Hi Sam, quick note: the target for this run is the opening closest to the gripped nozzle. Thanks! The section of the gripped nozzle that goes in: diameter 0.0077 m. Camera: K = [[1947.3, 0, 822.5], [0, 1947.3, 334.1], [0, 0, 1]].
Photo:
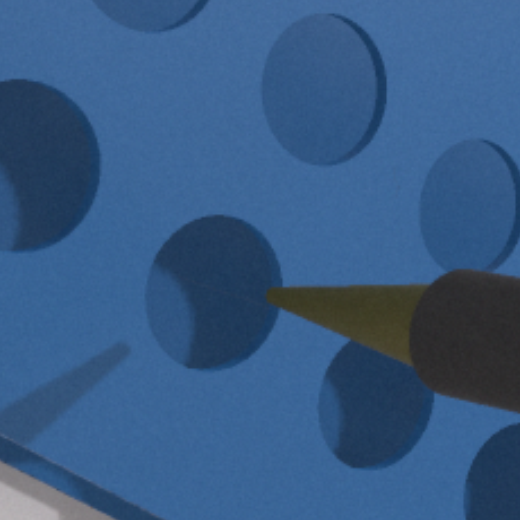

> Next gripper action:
It's lined up and straight, so guide it straight in.
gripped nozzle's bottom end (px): [273, 295]
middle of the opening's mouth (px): [215, 293]
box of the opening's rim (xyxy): [145, 215, 282, 371]
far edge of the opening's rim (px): [280, 306]
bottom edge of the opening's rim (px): [199, 370]
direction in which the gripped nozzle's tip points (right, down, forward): [-0.78, -0.13, 0.62]
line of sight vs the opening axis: 35°
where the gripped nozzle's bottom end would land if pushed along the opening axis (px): [215, 284]
